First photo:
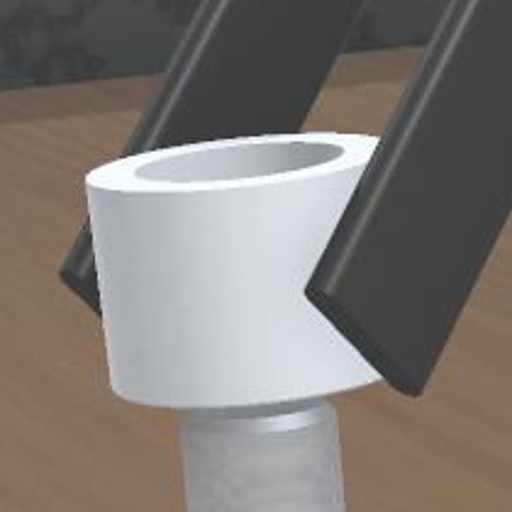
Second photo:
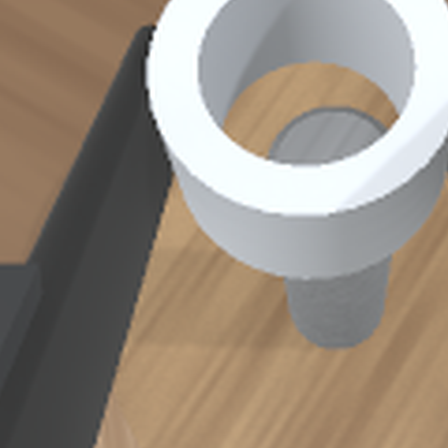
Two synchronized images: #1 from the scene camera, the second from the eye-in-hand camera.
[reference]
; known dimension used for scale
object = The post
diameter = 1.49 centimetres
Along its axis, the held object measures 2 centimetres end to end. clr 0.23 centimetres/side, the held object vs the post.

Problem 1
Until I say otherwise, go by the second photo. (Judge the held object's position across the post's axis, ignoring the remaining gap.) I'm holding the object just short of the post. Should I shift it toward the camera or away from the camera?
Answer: I should shift it toward the camera.

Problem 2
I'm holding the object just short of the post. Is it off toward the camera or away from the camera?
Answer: It's off away from the camera.

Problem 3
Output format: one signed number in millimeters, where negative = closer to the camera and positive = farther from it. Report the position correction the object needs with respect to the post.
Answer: -1.1

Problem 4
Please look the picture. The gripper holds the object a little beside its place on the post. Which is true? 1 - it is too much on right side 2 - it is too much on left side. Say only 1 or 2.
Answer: 2

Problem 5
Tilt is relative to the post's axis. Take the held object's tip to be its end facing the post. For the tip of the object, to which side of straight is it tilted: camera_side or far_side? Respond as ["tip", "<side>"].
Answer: ["tip", "camera_side"]
